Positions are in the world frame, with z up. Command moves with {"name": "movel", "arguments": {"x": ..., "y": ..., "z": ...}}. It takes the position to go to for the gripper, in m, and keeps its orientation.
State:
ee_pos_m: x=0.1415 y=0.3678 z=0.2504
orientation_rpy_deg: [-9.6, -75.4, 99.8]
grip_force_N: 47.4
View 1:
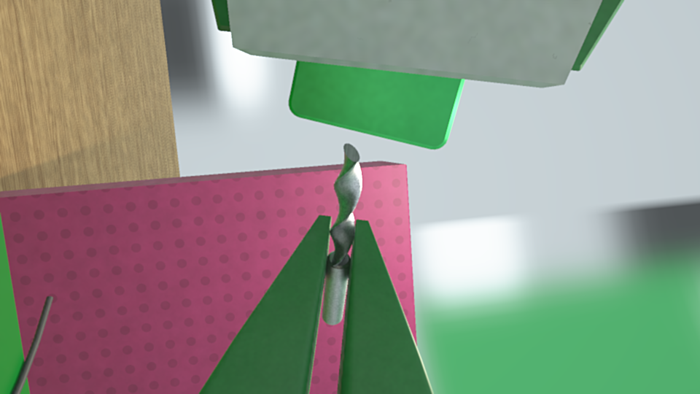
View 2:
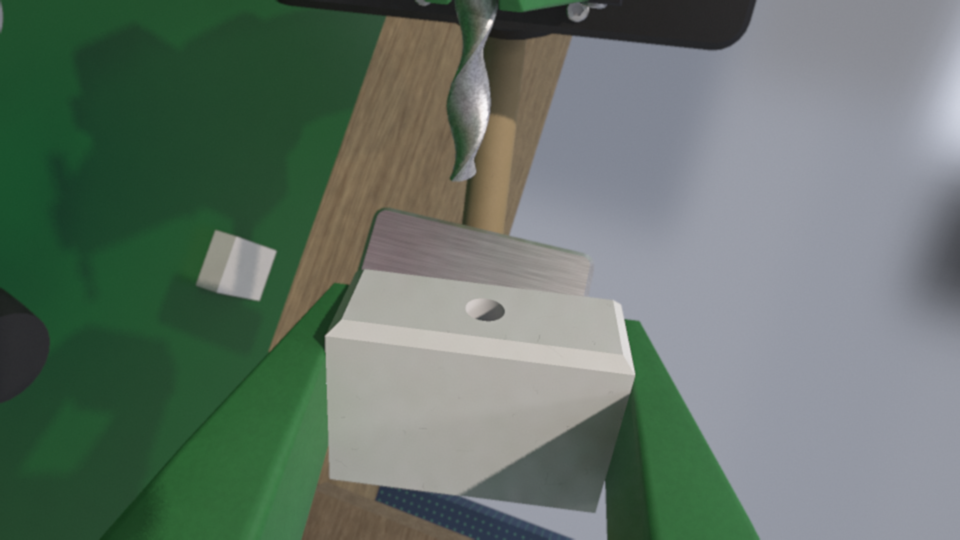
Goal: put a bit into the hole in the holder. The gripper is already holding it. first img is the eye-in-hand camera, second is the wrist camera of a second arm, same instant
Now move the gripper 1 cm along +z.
{"name": "movel", "arguments": {"x": 0.1415, "y": 0.3678, "z": 0.2604}}
